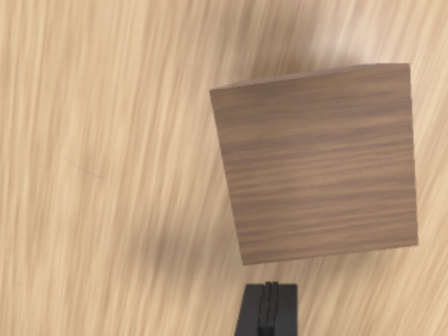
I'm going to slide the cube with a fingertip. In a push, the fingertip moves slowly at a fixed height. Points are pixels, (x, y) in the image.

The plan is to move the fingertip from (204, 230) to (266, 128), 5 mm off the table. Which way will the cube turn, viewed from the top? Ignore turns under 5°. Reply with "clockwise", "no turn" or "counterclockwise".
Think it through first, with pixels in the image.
In the image, it goes mostly up.
The center of mass is at (314, 149). Projected to the push's height, it's at (311, 136).
The push's line passes left of the center of mass.
Pushing up, left of the center of mass, turns it clockwise.
Answer: clockwise
